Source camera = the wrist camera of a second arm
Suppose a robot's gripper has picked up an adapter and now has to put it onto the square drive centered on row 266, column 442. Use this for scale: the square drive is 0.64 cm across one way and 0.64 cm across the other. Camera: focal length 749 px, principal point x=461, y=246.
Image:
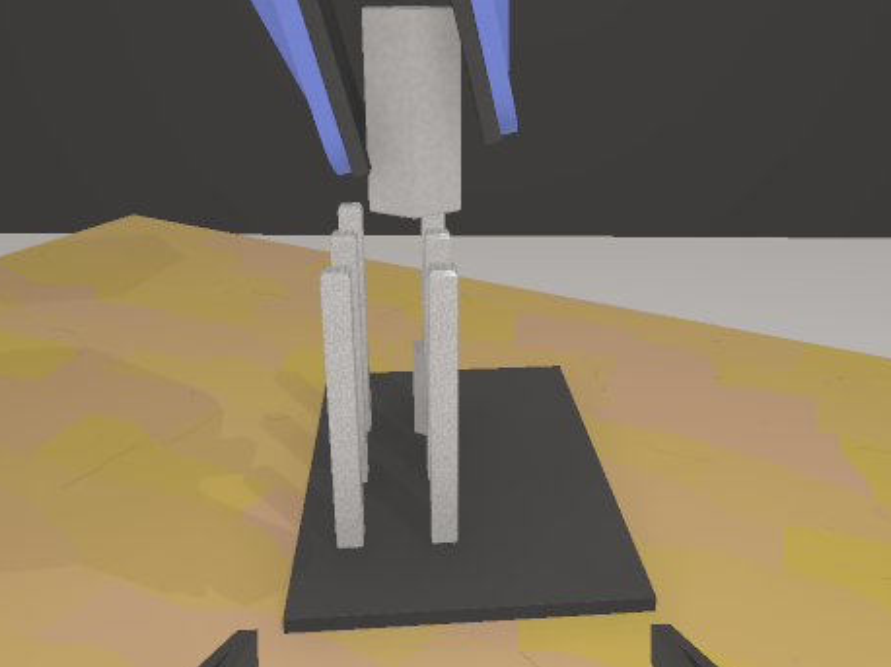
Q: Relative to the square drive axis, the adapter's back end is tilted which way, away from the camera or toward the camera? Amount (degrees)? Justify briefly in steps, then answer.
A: If it were straight, the adapter would be seen about 74° from end-on
It's seen about 74° from end-on
Its back end leans 74 - 74 = 0°
Answer: 0°
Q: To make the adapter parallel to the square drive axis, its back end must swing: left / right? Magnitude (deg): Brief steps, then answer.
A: Bottom at x=415, y=204
20 mm back along its center line: x=413, y=61
If it were straight, that would be at x=413, y=61
The difference has a component of 0.0 px left
At about 7.44 px/mm, that's 0.0 / 7.44 = 0.0 mm
Its back end leans asin(0.0 / 20) = 0° that way
Answer: 0°
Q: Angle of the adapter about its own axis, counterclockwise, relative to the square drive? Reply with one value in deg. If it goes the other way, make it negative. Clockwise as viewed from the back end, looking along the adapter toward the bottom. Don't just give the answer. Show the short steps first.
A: Across its bottom, its midline runs from x=371, y=204 to x=459, y=203
Matched to the square drive, that would run from x=371, y=205 to x=459, y=203
So it's rolled about 2° clockwise
Answer: -2
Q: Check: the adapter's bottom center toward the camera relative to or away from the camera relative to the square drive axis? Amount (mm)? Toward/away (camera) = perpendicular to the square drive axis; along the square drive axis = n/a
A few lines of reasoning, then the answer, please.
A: Bottom at x=415, y=204, square drive at x=442, y=266
Gap along the axis ≈ 27.6 mm
Pushed straight on, it lands at x=418, y=374
Its miss has a component of 104.9 px toward the camera
Scale that way ≈ 2.23 px/mm
Offset = 104.9 / 2.23 = 47.0 mm
Answer: Toward, 47.0 mm
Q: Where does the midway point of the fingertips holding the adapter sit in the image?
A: x=427, y=149
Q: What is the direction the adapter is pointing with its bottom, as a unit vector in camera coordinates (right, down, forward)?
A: [0.00, 0.94, 0.33]
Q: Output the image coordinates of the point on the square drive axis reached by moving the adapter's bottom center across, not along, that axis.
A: x=441, y=139
